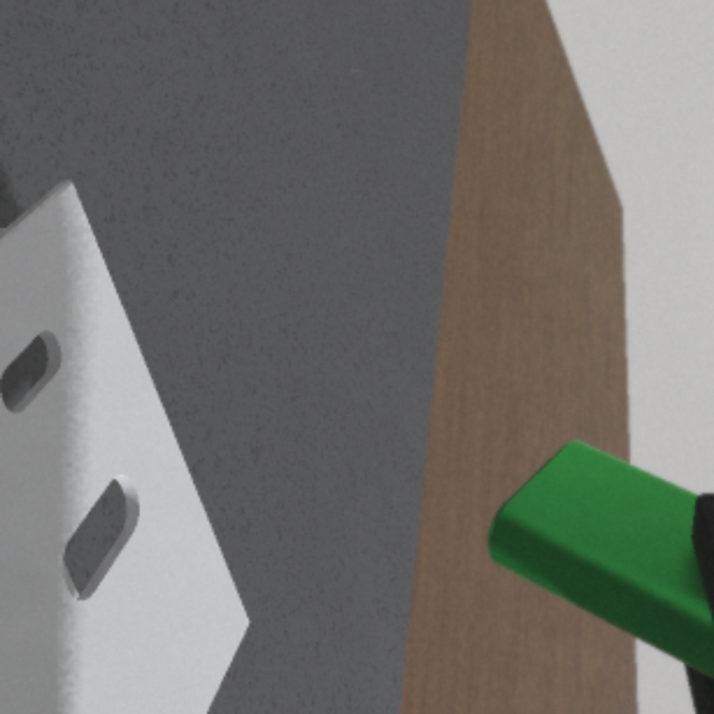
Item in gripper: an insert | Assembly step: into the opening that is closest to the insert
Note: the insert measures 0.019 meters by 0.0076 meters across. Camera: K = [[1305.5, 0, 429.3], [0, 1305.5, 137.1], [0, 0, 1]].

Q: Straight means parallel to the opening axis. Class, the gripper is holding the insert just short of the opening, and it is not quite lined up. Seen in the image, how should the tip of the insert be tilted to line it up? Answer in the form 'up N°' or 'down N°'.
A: down 29°
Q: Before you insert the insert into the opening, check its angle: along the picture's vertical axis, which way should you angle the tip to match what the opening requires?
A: Down
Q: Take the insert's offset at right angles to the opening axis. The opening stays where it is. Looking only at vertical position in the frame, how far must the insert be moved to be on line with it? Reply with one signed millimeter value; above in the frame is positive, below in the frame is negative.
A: +1.4 mm
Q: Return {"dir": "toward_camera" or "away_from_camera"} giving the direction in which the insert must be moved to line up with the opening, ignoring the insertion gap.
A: {"dir": "away_from_camera"}
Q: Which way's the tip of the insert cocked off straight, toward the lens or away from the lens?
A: Away
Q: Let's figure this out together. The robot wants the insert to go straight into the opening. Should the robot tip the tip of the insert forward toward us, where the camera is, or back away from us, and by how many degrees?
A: Forward toward us, 12 degrees.
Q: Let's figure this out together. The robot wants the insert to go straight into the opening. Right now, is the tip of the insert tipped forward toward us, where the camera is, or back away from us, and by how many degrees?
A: Back away from us, 12 degrees.
